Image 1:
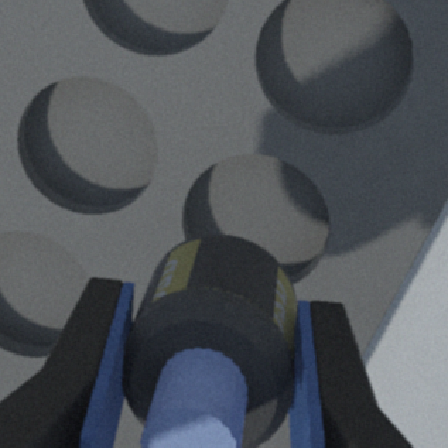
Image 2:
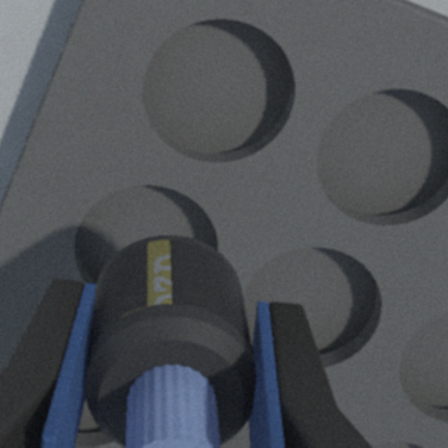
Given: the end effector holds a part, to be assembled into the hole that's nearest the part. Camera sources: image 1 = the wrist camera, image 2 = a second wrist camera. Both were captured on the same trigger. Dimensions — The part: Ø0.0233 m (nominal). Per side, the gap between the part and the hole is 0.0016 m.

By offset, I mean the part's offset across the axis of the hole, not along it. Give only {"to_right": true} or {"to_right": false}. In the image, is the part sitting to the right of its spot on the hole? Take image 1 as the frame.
{"to_right": false}
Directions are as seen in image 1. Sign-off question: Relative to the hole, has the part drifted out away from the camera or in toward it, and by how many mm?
Out away from the camera, 4.4 mm
